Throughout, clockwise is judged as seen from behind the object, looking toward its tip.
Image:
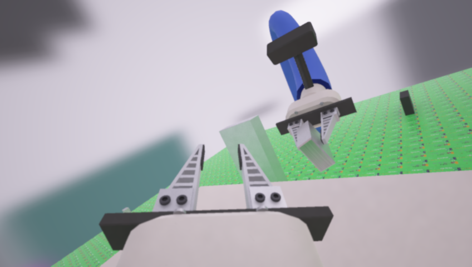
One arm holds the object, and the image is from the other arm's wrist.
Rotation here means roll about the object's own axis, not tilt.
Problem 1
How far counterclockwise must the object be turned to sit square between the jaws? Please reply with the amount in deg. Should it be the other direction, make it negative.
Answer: 19
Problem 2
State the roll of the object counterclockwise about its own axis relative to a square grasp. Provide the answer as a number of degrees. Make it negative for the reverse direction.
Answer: -19
